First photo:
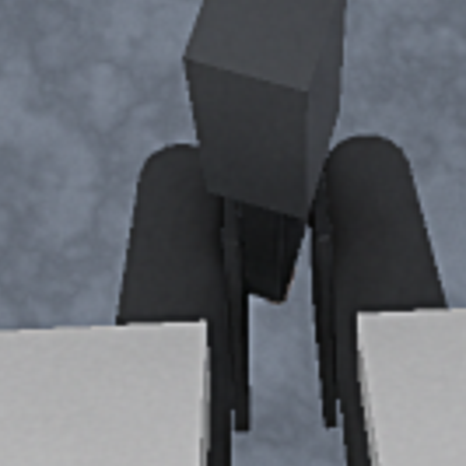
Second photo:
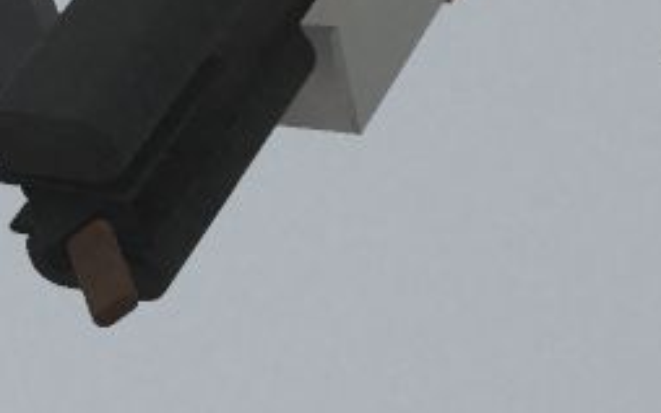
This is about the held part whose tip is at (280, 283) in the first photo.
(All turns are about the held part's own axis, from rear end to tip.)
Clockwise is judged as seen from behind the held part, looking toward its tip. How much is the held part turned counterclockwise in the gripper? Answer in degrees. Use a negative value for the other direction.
-20
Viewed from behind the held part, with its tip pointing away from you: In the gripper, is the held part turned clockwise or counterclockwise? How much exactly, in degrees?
20 degrees clockwise
